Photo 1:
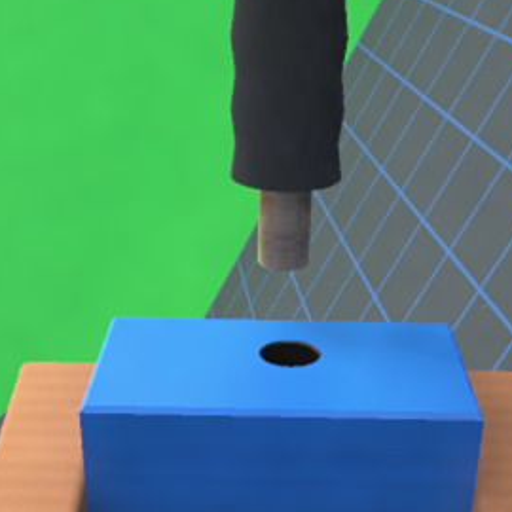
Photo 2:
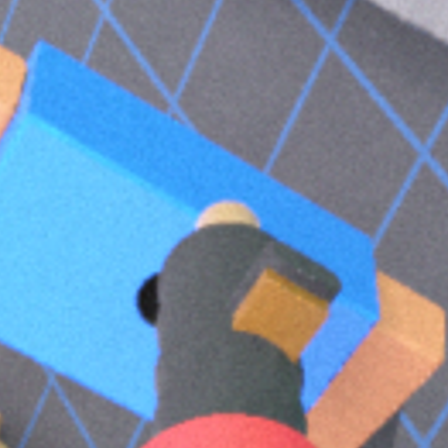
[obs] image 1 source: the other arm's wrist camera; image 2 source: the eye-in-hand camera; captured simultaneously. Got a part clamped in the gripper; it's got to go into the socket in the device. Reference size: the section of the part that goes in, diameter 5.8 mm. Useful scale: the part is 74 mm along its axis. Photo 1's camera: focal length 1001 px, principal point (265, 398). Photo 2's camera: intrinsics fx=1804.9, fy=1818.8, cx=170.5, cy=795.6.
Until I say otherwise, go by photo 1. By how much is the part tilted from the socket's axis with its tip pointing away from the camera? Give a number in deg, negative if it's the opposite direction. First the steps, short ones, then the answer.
If it were straight, the part would be seen about 69° from end-on
It's seen about 69° from end-on
Its tail end leans 69 - 69 = 0°
So: 0
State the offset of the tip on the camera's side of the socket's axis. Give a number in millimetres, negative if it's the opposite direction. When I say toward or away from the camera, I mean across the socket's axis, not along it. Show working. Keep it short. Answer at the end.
Photo 1: tip at (283, 262), socket at (290, 353)
Photo 2: tip at (228, 230), socket at (169, 301)
Let g be the gap along the axis, d the offset away from photo 1's camera, and s the offset to the right in photo 1
s ≈ -1.0 mm
In photo 1 it looks 10.2 mm out along the axis: 0.9 g + 0.44 d = 10.2
In photo 2 it looks -6.2 mm out along the axis: 0.5 g - 0.75 d + 0.44 s = -6.2
Solving: g = 5.7 mm, d = 11.5 mm
So: -11.5
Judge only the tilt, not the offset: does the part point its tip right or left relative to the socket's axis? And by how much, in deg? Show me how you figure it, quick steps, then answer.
Tip at (283, 262)
20 mm back along its center line: (288, 78)
If it were straight, that would be at (288, 78)
The difference has a component of 0.0 px left
At about 9.74 px/mm, that's 0.0 / 9.74 = 0.0 mm
Its tail end leans asin(0.0 / 20) = 0° that way
So: 0 deg
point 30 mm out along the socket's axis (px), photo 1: (298, 55)
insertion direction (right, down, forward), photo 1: [-0.01, 0.88, 0.48]
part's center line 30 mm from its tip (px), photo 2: (229, 422)
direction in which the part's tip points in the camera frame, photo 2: [0.02, -0.71, 0.71]
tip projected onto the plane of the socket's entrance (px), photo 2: (227, 199)
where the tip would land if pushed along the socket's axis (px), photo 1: (282, 309)
